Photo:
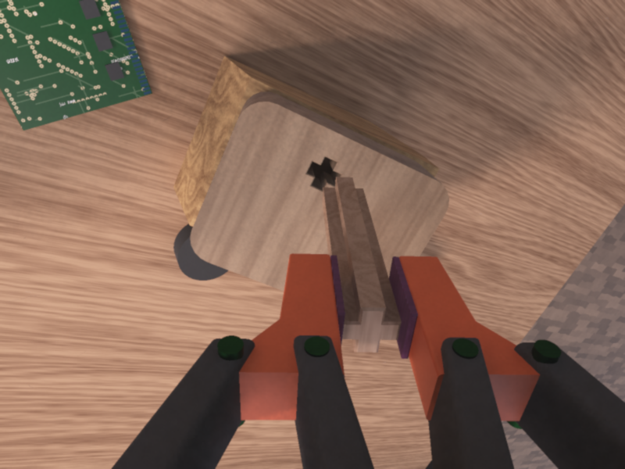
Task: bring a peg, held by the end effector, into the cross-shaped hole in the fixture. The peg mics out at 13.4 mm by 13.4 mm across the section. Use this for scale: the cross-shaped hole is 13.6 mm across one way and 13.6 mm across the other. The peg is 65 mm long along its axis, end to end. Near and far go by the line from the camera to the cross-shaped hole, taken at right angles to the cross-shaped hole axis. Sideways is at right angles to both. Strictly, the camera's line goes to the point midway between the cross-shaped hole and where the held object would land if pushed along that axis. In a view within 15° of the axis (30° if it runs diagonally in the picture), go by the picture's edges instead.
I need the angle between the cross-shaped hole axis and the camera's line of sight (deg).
17
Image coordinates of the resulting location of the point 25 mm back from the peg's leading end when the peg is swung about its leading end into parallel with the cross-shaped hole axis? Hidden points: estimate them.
(354, 221)
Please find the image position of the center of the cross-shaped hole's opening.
(324, 174)
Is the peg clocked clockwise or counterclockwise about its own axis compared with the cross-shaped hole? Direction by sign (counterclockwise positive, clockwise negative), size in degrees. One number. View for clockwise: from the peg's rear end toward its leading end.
23
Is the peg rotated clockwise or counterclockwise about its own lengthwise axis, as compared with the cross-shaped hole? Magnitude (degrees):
23 degrees counterclockwise
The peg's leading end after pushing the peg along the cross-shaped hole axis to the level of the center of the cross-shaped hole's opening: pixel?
(329, 164)
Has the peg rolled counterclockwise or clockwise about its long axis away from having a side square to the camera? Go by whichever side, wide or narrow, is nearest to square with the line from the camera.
clockwise
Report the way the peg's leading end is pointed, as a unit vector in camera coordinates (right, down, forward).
[-0.03, -0.53, 0.84]
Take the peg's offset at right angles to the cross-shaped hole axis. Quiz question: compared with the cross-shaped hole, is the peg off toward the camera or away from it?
Toward it
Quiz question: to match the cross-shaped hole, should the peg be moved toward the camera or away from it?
Away from it
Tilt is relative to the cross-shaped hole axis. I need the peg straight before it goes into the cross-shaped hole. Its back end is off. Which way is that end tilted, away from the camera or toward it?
Away from the camera.
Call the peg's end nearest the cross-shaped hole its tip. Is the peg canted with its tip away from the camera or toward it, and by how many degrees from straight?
Tip toward the camera, 8°
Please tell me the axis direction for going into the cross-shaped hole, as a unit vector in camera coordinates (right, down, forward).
[-0.07, -0.39, 0.92]
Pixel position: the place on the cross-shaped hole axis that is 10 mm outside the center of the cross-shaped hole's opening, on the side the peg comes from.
(326, 181)
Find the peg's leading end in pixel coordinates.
(342, 194)
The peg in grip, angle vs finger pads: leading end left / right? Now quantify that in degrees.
0 degrees
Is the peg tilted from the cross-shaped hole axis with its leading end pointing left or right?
right
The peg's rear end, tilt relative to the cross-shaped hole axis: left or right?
left
